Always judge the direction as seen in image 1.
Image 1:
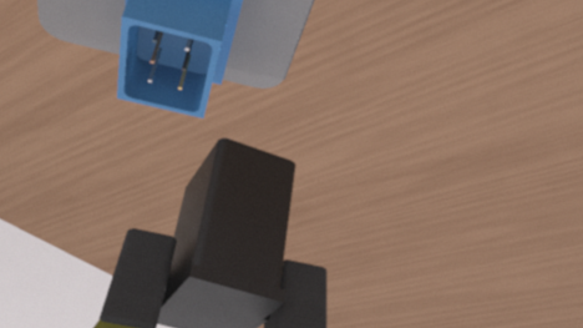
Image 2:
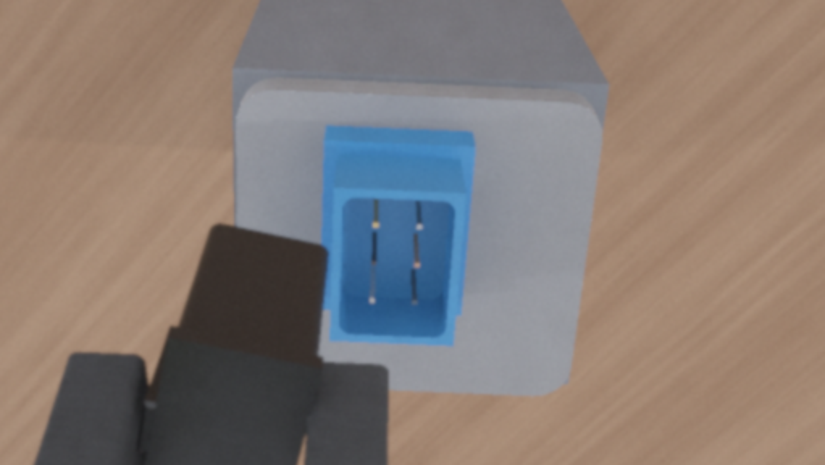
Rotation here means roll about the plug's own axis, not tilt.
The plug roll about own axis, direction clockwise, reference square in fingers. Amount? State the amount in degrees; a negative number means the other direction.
10.9
